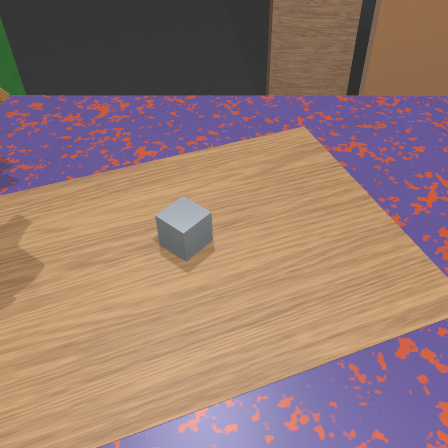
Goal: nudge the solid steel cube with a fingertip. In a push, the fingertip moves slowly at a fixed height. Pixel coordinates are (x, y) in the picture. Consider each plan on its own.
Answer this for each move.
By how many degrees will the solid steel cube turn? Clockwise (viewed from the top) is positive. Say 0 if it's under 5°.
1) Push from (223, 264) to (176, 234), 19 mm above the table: 45
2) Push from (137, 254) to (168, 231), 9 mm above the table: 15
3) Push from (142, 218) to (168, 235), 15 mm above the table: -41
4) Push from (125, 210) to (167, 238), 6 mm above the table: -31
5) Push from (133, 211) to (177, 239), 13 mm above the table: -57
